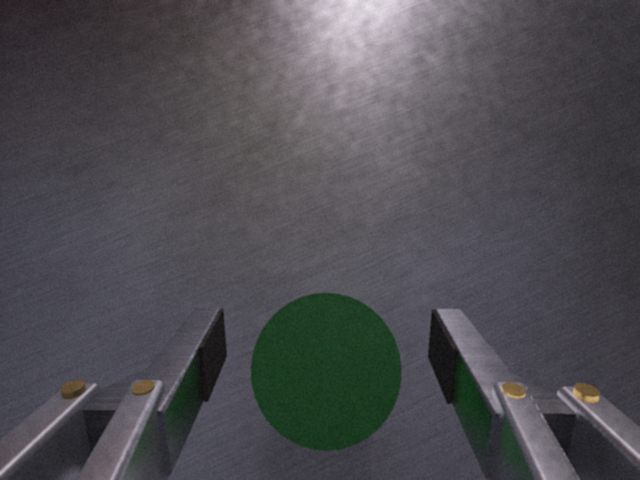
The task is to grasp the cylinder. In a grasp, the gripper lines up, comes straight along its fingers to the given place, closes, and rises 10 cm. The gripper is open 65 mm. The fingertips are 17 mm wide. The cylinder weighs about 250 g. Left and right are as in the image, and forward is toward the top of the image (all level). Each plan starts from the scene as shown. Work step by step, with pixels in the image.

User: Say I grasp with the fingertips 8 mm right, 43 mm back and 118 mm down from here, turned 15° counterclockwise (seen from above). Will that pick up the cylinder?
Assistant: Open fingertips: [285, 446] and [397, 415]
Their height above the table: 18 mm
Way in: clear.
The fingers overlap it by 4 mm from their tips.
They only catch its edge, so the first finger pushes it aside.
Answer: No.

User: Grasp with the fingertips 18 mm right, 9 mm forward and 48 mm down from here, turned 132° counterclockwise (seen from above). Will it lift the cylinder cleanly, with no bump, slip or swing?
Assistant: Open fingertips: [319, 267] and [422, 380]
Their height above the table: 88 mm
Way in: clear.
The fingers overlap it by 10 mm from their tips.
They meet a corner or a slope.
That's too steep for friction to hold.
Answer: No.

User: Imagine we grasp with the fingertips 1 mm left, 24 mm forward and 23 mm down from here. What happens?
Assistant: Open fingertips: [241, 275] and [408, 275]
Their height above the table: 113 mm
Way in: clear.
Between the pads: nothing. They close 18 mm to the side of it.
Answer: The fingers miss it, and close on air.

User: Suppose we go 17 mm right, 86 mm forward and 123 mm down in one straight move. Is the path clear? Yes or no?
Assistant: Path of the gripper's tip: [327, 332] to [351, 218]
Height above the table: 136 mm to 13 mm
After 118 mm, a finger hits the cylinder at [279, 309].
Answer: No

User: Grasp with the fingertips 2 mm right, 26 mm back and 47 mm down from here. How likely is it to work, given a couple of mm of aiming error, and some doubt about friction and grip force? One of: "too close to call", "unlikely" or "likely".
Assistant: Open fingertips: [251, 407] and [411, 408]
Their height above the table: 90 mm
Way in: clear.
The fingers overlap it by 15 mm from their tips.
Width at the pads: 56 mm
Once gripped, the pads press on it about 15° from head-on.
Weight: about 250 g
Center of mass: [326, 368]
The pads can hold that.
Answer: likely

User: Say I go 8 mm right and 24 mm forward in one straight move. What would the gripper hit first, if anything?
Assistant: Path of the gripper's tip: [327, 332] to [350, 259]
Height above the table: 136 mm to 136 mm
Nothing is in the way.
Answer: Nothing
